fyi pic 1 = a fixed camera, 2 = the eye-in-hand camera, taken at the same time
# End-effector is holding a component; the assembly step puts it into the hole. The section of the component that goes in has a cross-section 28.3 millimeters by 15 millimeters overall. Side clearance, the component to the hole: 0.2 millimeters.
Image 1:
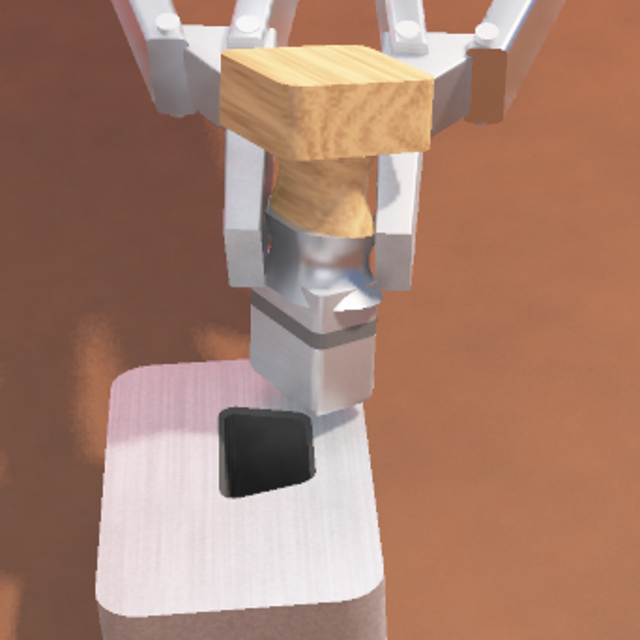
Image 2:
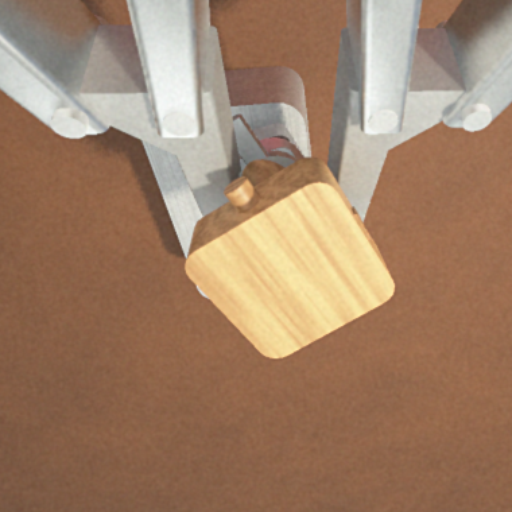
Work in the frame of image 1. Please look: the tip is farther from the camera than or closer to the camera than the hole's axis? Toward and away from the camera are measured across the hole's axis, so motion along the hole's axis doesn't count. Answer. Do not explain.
farther
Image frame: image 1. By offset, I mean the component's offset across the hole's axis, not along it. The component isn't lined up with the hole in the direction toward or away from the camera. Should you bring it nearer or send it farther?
Nearer
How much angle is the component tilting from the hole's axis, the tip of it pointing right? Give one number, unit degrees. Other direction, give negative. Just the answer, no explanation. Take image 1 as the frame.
-6
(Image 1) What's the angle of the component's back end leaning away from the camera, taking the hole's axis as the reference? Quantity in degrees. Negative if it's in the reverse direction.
10
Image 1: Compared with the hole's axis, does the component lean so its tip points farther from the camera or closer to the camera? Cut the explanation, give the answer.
closer
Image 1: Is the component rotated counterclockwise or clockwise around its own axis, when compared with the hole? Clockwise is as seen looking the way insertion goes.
counterclockwise
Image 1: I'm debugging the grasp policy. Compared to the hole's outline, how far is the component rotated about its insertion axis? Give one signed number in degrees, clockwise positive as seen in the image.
-24°
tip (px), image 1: (314, 386)
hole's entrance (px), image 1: (266, 448)
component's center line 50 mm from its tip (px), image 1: (324, 121)
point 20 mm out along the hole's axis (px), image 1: (258, 354)
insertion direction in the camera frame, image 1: [0.00, 0.80, 0.60]
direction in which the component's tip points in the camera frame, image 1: [-0.08, 0.89, 0.44]
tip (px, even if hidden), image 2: (279, 162)
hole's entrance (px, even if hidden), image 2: (256, 199)
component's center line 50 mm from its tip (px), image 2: (291, 250)
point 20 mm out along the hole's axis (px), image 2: (251, 239)
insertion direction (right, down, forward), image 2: [-0.07, -0.62, 0.78]
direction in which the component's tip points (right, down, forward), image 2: [-0.16, -0.46, 0.87]
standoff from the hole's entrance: 3.4 mm
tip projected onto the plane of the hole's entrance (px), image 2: (280, 156)
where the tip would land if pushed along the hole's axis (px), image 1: (315, 401)
